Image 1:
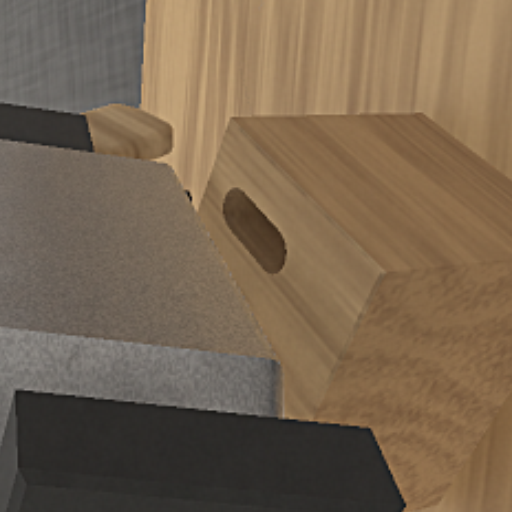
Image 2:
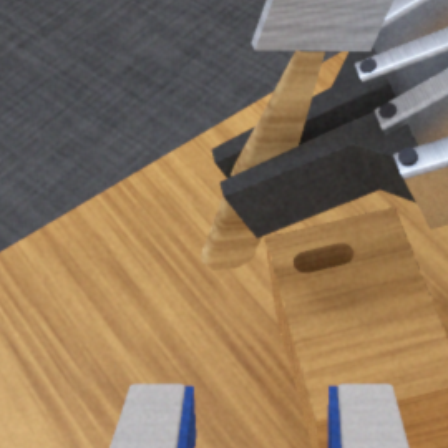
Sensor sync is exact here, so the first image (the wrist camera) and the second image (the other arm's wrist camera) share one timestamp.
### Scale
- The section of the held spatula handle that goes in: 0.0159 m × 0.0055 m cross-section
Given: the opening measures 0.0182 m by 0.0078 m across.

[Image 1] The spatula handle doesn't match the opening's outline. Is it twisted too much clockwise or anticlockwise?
anticlockwise
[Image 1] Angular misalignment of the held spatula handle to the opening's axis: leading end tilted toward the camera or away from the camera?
Away
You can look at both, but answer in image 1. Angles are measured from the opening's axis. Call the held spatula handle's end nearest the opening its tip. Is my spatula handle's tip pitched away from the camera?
Yes.
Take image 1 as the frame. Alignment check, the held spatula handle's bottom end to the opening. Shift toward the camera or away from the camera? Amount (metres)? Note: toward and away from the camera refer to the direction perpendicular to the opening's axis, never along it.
Toward, 0.022 m
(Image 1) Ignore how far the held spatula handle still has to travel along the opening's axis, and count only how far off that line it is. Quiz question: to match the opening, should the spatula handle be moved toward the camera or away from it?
Toward it
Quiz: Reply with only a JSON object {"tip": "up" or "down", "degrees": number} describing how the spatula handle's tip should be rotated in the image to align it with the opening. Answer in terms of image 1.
{"tip": "down", "degrees": 13}
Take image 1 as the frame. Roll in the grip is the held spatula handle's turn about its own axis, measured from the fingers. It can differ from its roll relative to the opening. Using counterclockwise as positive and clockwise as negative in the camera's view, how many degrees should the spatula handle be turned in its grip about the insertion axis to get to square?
-6°
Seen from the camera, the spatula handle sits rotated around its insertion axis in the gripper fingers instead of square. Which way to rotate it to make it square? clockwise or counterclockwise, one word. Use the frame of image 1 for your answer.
clockwise
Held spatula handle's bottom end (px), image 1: [153, 124]
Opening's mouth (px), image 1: [253, 229]
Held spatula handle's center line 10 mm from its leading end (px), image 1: [117, 136]
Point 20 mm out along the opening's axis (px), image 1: [146, 237]
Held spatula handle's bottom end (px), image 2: [223, 265]
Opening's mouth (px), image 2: [323, 257]
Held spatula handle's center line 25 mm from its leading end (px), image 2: [246, 208]
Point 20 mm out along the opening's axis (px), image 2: [320, 216]
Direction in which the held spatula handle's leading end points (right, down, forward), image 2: [-0.29, 0.70, 0.66]
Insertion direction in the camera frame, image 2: [0.07, 0.67, 0.74]
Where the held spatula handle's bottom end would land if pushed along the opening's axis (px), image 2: [225, 273]
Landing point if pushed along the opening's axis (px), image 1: [174, 123]
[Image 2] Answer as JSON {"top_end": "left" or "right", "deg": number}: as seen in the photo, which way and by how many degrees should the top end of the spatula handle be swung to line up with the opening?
{"top_end": "left", "deg": 22}
